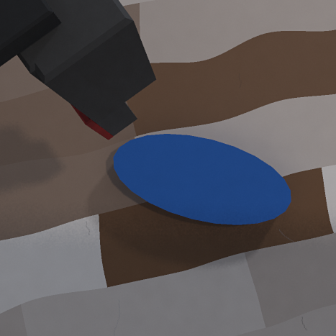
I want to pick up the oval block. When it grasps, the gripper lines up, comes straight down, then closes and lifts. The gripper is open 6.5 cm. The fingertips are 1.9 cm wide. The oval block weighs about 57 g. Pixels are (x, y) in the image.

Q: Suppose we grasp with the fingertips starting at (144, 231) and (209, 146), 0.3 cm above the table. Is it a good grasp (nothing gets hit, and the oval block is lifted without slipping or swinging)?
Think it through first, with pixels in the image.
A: Way in: a finger hits the oval block at (209, 139).
Answer: No
